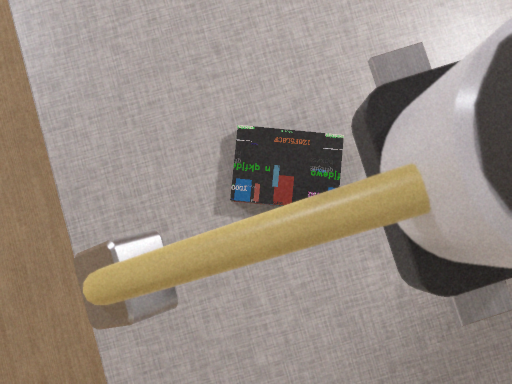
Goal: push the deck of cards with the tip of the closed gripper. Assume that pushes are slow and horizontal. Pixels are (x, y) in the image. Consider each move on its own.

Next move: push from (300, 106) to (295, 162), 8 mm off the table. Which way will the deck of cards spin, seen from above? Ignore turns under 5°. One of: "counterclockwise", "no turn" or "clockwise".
clockwise

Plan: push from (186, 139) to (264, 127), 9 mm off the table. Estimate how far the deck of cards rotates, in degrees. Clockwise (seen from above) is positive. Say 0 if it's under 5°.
25

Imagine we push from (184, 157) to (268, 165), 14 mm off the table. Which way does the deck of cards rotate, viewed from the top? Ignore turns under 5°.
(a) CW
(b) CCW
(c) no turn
c

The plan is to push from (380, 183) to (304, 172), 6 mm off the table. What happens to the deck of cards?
It slides along with almost no turn.

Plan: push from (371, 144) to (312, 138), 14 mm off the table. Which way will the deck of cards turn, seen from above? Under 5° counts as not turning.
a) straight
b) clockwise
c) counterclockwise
c

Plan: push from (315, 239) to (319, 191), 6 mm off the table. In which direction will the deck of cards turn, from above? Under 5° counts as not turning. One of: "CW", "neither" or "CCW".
CCW

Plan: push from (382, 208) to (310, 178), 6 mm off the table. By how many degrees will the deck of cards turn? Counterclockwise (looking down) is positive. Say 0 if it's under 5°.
0
